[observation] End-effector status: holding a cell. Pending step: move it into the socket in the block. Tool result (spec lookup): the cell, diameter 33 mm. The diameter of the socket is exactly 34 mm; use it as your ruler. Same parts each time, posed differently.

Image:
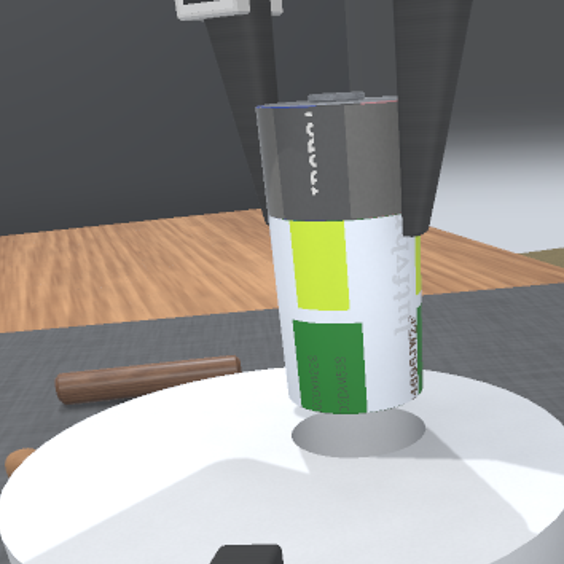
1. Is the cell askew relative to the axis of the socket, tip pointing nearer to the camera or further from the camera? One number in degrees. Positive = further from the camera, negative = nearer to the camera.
0
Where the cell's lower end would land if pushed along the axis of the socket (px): (358, 429)

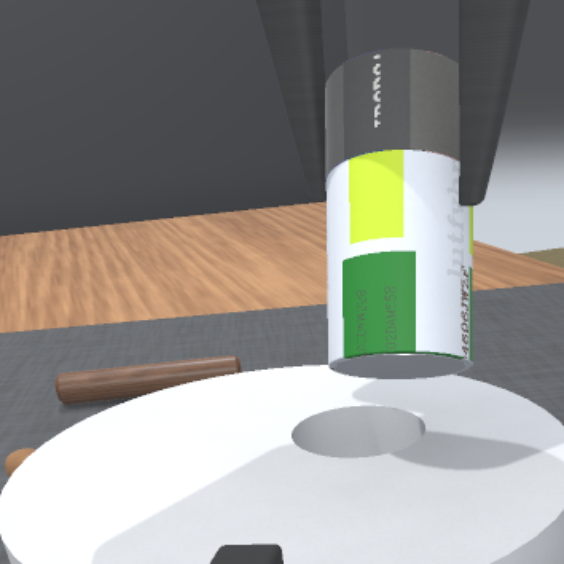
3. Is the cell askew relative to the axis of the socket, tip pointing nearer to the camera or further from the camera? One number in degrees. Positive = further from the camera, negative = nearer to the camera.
-28
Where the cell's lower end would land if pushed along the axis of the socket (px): (402, 442)

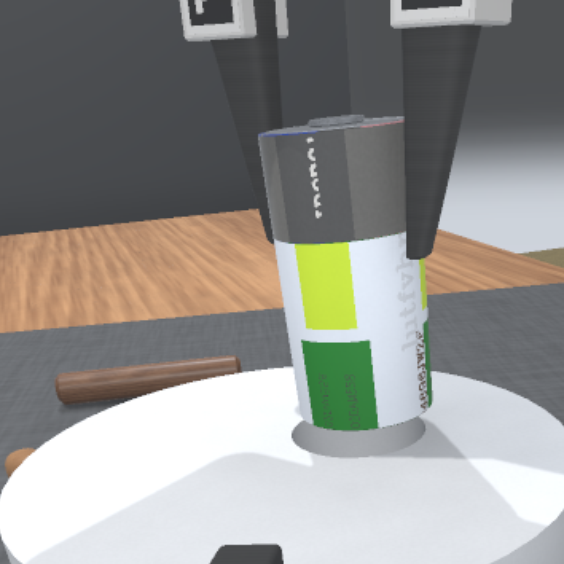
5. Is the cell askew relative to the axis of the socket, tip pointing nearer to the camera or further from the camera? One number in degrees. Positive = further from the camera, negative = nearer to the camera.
-1
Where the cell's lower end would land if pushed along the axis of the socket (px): (367, 429)
